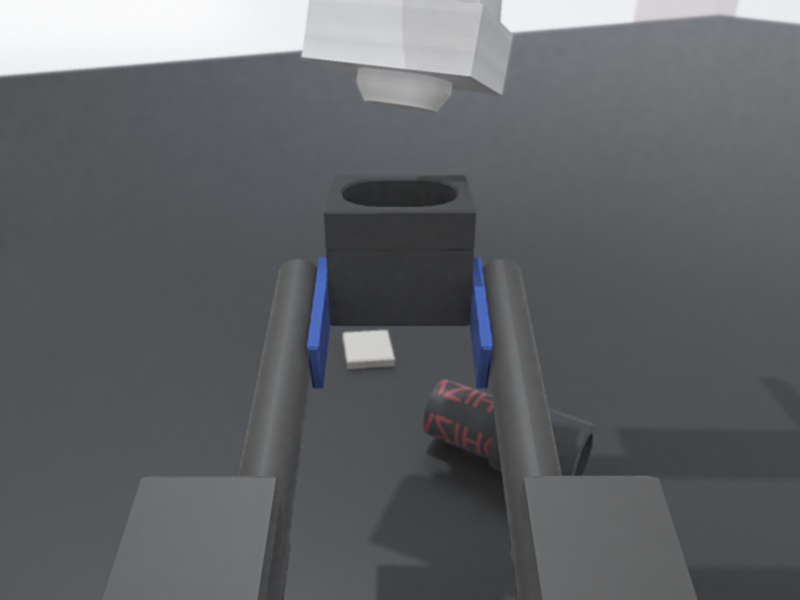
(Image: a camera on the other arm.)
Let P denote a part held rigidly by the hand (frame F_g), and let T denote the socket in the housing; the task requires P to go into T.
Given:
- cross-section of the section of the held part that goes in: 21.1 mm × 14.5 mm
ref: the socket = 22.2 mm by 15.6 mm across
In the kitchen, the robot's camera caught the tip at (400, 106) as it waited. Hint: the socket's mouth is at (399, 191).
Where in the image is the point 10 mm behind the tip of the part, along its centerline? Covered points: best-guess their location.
(407, 58)
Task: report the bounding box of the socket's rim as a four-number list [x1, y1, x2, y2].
[342, 178, 457, 206]
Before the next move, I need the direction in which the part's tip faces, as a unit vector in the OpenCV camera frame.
[-0.16, 0.97, 0.20]
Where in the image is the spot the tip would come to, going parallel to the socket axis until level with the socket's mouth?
(400, 152)
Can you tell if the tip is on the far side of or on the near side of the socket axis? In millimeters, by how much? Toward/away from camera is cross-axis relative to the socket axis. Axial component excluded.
26.4 mm to the far side
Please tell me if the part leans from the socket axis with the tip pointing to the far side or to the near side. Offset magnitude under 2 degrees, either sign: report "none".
Near side
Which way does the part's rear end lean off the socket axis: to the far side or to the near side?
Far side
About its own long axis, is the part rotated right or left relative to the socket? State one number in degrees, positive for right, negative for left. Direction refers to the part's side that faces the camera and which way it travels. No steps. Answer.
-24
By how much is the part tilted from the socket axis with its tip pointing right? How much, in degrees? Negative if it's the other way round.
-9
